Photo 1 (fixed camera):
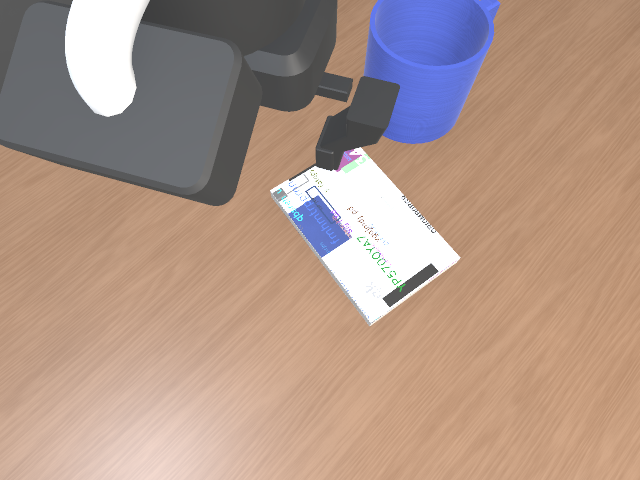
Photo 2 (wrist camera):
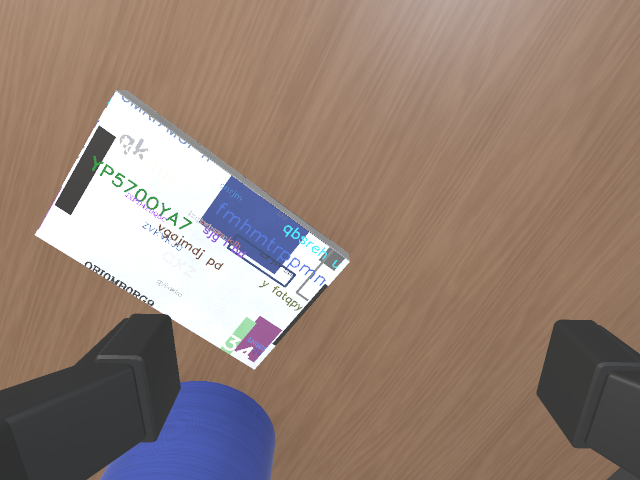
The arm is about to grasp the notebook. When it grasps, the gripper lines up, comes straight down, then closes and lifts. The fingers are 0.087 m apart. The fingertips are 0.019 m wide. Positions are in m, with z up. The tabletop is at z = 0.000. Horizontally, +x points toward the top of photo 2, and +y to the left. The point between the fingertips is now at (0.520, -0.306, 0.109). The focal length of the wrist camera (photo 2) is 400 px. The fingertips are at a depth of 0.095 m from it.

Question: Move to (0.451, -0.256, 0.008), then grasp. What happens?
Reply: It slips out as the fingers close.
